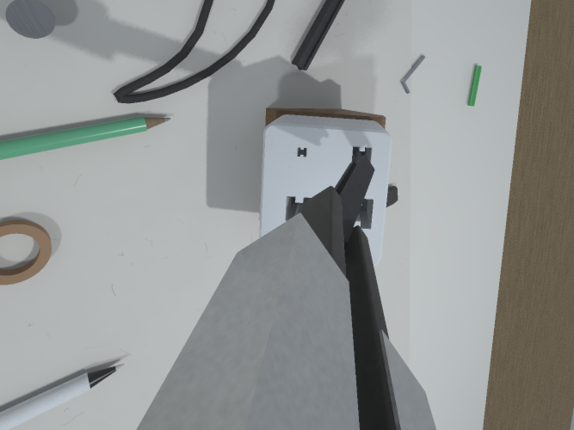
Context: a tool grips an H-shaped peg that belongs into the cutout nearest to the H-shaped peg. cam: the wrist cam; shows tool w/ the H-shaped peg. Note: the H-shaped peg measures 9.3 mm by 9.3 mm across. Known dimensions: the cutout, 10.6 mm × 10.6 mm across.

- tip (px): (362, 166)
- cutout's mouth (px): (361, 156)
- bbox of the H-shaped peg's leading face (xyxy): [352, 155, 373, 176]
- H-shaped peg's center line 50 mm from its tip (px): (344, 201)
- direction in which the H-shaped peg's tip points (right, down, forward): [0.21, -0.21, 0.96]
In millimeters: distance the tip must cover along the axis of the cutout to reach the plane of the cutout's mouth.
Unclear when looking along the axis: about 4 to 27 mm. A side view would settle it.
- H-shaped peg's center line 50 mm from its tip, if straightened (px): (372, 195)
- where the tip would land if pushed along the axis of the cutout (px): (359, 158)
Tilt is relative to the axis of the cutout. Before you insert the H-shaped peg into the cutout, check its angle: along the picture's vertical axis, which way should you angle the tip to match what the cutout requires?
Down
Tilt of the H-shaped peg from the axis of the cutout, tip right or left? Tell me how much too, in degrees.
right, 12.1°
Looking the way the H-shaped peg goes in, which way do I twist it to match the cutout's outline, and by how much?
Clockwise, 37.2°
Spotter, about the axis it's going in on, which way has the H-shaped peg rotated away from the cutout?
Counterclockwise
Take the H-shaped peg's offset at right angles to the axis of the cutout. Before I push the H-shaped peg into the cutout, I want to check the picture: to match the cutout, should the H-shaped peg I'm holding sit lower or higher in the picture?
higher
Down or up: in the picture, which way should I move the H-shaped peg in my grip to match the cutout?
up
